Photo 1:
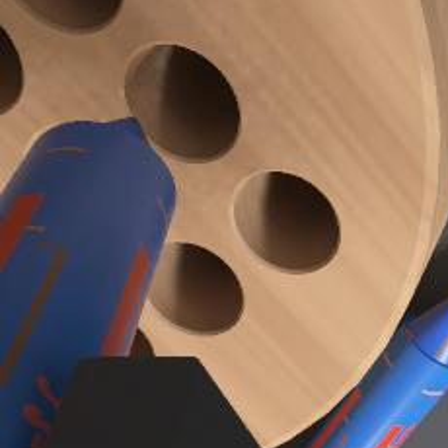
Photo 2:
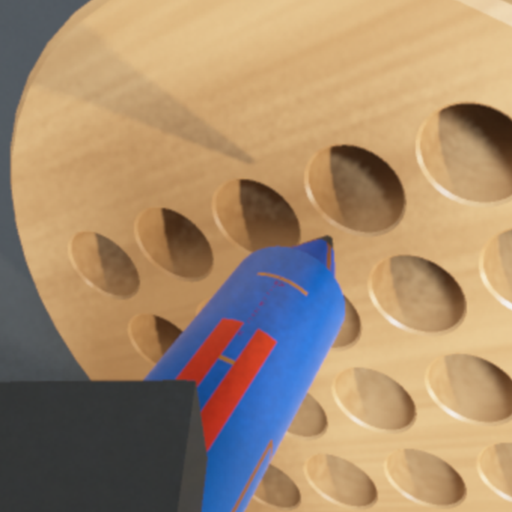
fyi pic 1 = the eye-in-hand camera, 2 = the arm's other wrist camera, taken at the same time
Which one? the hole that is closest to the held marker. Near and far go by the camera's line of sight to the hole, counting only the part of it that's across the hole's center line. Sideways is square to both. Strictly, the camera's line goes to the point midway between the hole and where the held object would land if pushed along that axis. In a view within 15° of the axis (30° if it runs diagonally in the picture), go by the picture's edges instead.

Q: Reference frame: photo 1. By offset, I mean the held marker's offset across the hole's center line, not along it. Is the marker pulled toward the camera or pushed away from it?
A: pushed

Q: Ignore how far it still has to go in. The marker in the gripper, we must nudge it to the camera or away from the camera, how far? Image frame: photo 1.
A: To the camera, 2.3 mm.

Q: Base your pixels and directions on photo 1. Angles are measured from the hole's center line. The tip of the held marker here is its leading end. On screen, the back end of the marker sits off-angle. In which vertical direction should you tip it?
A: Up

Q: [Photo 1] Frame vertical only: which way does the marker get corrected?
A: Toward the bottom

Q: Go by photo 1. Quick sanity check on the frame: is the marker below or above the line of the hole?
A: Above

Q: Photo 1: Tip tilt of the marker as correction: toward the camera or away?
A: As correction, the tip should be tilted 9° toward the camera.

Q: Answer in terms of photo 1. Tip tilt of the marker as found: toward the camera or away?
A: As found, the tip is tilted 9° away from the camera.

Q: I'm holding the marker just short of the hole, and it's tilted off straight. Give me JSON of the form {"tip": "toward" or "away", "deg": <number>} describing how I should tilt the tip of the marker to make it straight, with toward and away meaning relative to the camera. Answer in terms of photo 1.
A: {"tip": "toward", "deg": 9}
